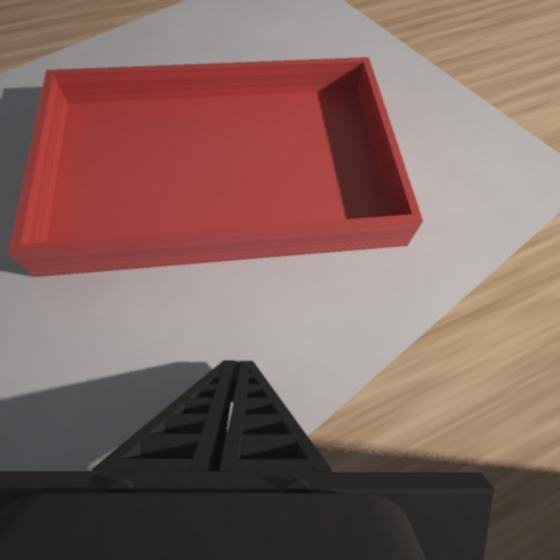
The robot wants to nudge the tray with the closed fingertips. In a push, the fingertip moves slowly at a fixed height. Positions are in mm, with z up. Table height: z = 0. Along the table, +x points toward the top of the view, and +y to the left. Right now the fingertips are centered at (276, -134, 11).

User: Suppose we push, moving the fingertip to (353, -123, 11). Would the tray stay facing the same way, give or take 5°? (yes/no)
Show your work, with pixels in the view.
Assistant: The push goes from (238, 370) to (221, 207).
In the view, it goes mostly up.
The center of mass is at (221, 161). Projected to the push's height, it's at (220, 154).
The push's line passes through the center of mass.
Pushing up, through the center of mass, slides it with almost no turn.
Answer: yes
